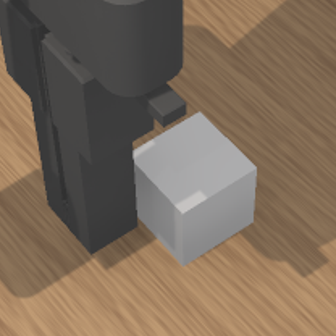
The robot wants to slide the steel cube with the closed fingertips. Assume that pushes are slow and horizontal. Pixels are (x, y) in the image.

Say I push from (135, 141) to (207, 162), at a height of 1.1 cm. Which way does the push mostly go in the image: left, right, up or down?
right

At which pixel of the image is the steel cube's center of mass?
(191, 189)

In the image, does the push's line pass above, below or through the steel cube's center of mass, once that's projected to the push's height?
Above it

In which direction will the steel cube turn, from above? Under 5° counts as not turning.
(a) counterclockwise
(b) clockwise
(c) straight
b
